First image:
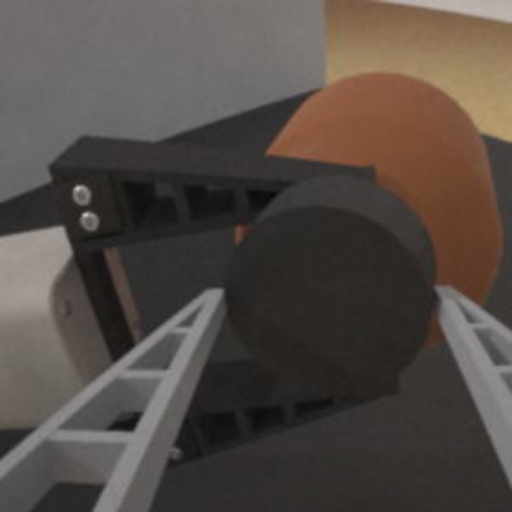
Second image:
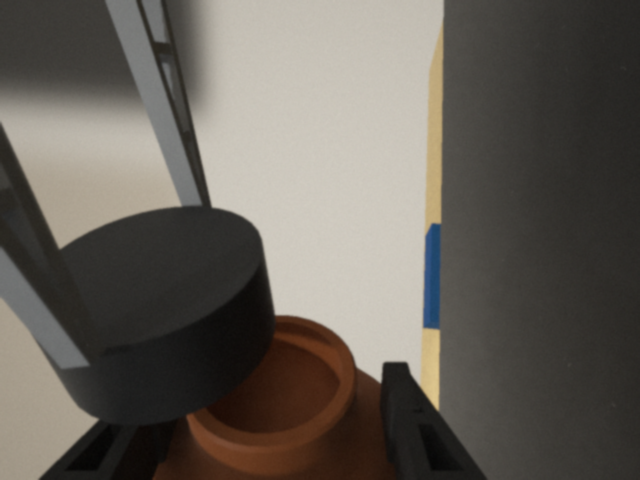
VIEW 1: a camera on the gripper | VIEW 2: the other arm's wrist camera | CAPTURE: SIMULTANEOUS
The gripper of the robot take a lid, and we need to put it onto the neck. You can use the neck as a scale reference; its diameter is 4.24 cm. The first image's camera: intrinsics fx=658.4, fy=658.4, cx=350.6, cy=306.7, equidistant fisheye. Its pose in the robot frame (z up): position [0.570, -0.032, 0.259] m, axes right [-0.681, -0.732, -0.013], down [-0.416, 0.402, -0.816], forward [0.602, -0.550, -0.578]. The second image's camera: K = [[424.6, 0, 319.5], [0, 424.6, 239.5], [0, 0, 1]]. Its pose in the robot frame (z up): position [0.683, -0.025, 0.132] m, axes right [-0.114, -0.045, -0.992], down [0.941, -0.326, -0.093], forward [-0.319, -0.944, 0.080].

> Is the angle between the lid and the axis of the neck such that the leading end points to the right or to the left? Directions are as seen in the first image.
right
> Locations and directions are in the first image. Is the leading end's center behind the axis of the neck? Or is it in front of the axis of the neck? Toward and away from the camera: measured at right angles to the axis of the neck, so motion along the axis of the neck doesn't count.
in front
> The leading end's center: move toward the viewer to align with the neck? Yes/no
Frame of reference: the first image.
no
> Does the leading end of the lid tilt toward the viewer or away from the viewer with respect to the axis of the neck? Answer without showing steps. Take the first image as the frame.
away
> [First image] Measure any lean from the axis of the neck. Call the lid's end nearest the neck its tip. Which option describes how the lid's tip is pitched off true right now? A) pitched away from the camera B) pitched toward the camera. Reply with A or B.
A
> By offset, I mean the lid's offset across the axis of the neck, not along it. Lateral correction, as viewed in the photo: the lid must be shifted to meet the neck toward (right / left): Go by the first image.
Right
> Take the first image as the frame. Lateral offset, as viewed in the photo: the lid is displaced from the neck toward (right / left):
Left
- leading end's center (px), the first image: (341, 265)
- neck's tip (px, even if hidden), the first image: (350, 317)
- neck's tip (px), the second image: (271, 369)
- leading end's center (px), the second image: (175, 333)
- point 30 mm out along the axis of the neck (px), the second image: (260, 268)
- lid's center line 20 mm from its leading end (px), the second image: (151, 266)
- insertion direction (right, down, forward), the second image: [0.01, 0.86, 0.51]
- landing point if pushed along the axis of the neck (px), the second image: (183, 364)
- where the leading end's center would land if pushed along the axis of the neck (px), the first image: (347, 247)
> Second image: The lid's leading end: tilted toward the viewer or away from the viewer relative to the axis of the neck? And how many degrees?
away, 1°
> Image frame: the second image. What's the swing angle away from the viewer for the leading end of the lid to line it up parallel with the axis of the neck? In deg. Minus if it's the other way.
-1
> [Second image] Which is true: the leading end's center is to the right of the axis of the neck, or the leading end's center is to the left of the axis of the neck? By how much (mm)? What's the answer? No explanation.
left, 20 mm
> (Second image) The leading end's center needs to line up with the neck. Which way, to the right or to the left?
right
